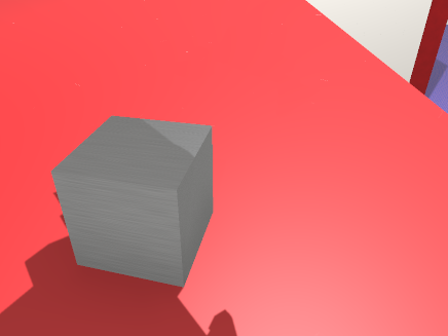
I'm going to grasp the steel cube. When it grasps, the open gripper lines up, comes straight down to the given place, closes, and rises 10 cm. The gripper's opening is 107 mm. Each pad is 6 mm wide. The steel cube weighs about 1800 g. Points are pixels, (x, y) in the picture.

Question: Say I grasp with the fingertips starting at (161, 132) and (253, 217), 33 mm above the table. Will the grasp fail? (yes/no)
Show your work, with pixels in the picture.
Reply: Way in: clear.
The fingers overlap it by 28 mm from their tips.
They meet a corner or a slope.
That's too steep for friction to hold.
Answer: yes
